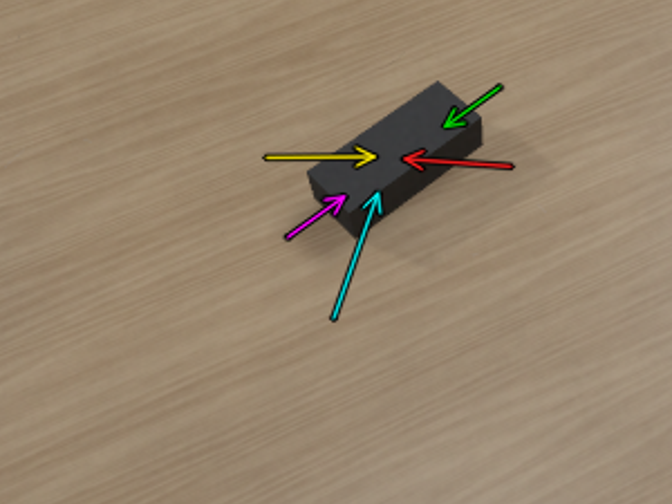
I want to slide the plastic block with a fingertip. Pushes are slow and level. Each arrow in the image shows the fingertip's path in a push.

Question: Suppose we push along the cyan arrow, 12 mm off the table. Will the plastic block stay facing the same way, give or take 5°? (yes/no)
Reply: no
